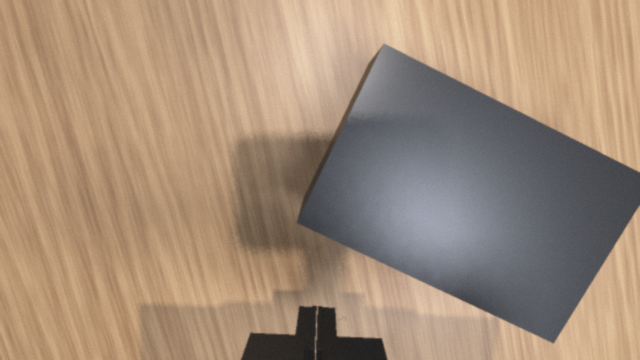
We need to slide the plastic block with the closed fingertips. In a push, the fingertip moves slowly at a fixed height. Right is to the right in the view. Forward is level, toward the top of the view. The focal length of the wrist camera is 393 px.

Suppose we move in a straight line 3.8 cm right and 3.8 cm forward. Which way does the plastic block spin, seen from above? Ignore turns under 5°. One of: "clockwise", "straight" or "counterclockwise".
straight

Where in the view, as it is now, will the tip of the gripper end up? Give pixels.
(444, 213)

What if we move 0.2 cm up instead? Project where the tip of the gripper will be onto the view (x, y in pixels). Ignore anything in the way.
(316, 335)
